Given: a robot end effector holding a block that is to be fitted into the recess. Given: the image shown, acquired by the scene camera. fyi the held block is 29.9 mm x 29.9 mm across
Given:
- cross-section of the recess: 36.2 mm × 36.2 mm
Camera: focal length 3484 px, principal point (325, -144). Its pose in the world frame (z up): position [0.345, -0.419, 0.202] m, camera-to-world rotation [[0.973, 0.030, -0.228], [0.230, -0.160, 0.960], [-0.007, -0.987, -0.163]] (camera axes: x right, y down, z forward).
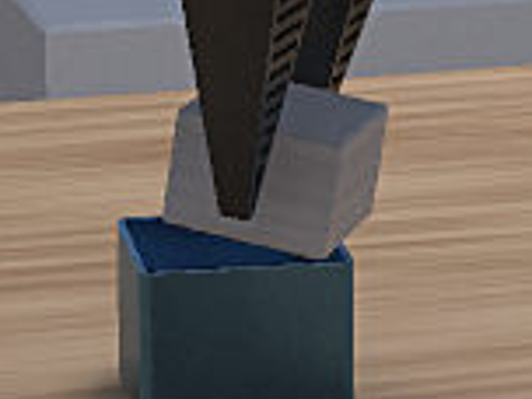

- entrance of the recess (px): (232, 240)
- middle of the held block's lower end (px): (268, 219)
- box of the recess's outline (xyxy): [122, 209, 347, 272]
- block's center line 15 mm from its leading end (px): (280, 139)
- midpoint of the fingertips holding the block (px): (265, 193)
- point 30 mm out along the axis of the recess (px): (230, 80)
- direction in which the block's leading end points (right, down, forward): [-0.15, 0.96, 0.22]
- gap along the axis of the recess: 10 mm
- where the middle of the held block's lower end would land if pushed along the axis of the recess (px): (268, 271)
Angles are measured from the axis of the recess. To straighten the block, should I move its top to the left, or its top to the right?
Top to the left
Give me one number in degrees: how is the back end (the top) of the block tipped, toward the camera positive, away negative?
+4°
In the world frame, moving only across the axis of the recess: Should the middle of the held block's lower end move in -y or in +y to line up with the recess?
+y
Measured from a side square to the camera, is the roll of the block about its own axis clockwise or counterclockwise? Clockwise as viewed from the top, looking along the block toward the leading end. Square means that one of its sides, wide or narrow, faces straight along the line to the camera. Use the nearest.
clockwise
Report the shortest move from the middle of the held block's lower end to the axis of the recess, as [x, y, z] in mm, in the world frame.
[-11.5, 18.5, 0.0]
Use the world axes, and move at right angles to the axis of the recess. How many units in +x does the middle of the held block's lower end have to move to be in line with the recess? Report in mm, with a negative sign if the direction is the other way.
-11
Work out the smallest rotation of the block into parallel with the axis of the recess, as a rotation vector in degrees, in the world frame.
[-1, -10, 0]
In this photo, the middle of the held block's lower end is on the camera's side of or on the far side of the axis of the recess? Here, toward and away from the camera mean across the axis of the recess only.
camera's side
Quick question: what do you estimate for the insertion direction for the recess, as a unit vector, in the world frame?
[0.00, 0.00, -1.00]
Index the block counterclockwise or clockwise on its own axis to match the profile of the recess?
counterclockwise
